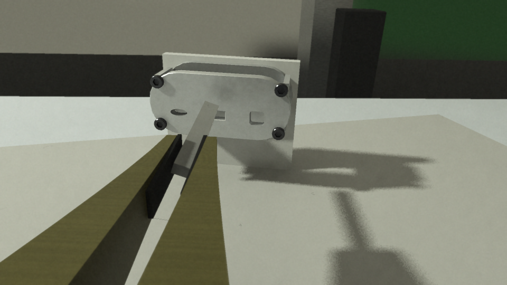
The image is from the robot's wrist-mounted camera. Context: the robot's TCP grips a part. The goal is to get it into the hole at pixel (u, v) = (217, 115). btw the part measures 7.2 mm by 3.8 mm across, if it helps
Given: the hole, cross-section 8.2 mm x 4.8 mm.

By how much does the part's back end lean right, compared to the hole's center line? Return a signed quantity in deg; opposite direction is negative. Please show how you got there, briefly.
Tip at (210, 106)
50 mm back along its center line: (192, 150)
If it were straight, that would be at (178, 149)
The difference has a component of 13.9 px right
At about 2.66 px/mm, that's 13.9 / 2.66 = 5.2 mm
Its back end leans asin(5.2 / 50) = 6° that way, so its tip points left
=> 6
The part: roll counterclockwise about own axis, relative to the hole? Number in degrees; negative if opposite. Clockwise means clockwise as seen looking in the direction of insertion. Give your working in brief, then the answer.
Across its tip, its midline runs from (203, 104) to (217, 109)
Matched to the hole, that would run from (203, 106) to (218, 107)
So it's rolled about 19° clockwise
=> -19
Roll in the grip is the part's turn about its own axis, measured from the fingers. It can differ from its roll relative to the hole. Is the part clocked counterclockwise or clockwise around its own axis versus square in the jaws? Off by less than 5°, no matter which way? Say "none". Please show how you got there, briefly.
Across its tip, its midline runs from (203, 104) to (217, 109)
Square in the fingers, that would run from (203, 106) to (218, 107)
So it's rolled about 19° clockwise
=> clockwise
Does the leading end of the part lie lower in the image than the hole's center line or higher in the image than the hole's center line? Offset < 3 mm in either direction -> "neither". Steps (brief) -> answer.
Tip at (210, 106), hole at (217, 115)
Gap along the axis ≈ 11.2 mm
Pushed straight in, it lands at (216, 99)
Its miss has a component of 15.5 px up in the image
Scale that way ≈ 1.82 px/mm
Offset = 15.5 / 1.82 = 8.5 mm
=> higher
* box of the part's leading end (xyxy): [202, 100, 219, 112]
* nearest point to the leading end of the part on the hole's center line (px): (212, 122)
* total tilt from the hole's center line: 6°
